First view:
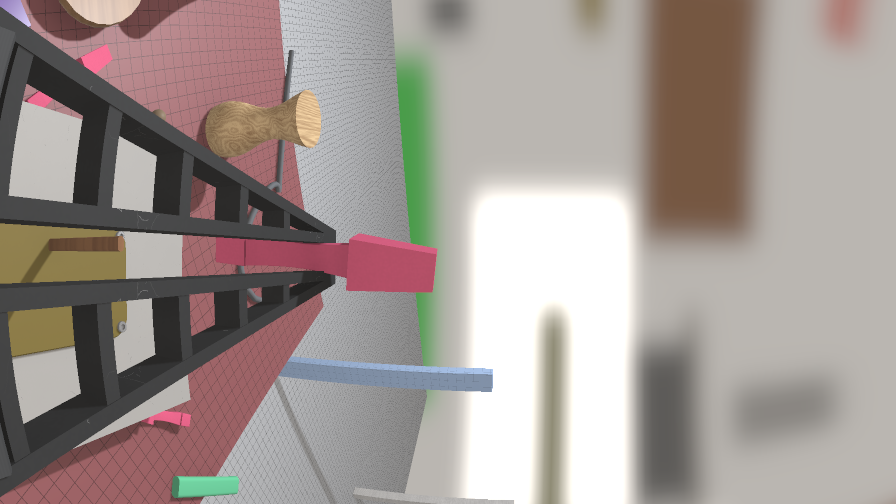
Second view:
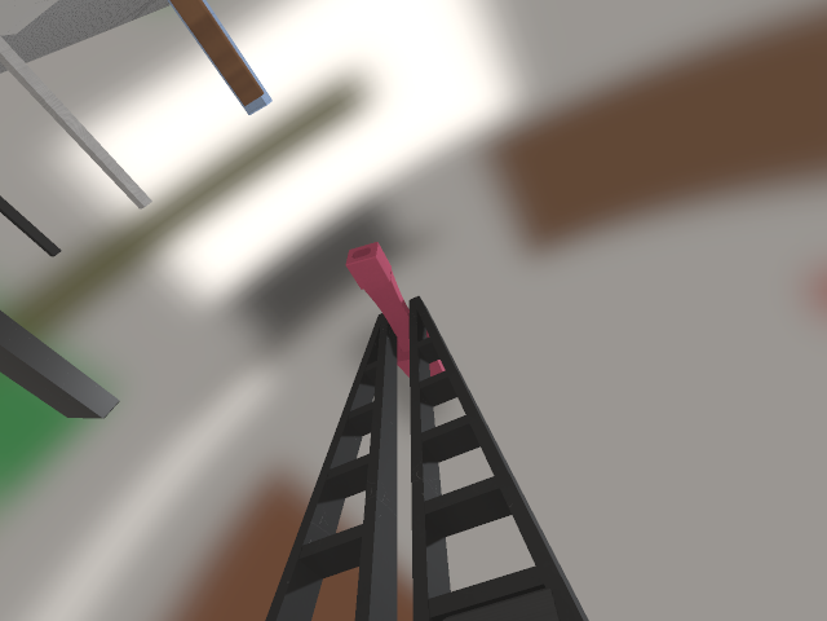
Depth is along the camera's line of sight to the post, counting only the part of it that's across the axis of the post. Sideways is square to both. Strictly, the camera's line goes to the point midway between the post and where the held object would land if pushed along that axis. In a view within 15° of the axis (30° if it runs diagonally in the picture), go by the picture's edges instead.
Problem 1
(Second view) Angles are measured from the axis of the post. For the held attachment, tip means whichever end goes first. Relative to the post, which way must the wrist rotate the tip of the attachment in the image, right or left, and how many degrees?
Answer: Left, 3 degrees

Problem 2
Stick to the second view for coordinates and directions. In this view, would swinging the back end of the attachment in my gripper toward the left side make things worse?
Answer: Yes

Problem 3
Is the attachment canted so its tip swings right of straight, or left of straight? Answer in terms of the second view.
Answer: Right

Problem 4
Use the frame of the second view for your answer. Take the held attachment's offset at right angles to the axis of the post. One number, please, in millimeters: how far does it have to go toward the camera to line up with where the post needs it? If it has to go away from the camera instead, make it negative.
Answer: +3.5 mm

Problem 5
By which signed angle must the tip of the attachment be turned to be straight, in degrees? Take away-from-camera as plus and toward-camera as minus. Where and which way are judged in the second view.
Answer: +10°
